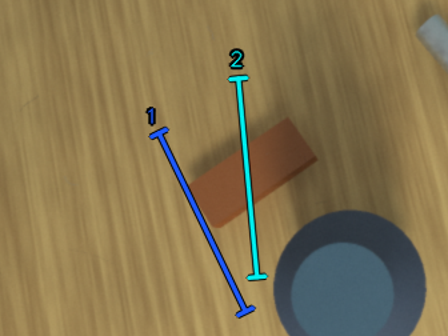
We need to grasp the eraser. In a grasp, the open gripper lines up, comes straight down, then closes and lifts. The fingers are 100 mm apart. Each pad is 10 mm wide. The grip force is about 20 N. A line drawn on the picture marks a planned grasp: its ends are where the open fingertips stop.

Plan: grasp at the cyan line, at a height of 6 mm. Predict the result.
It's held firmly, and lifts cleanly.
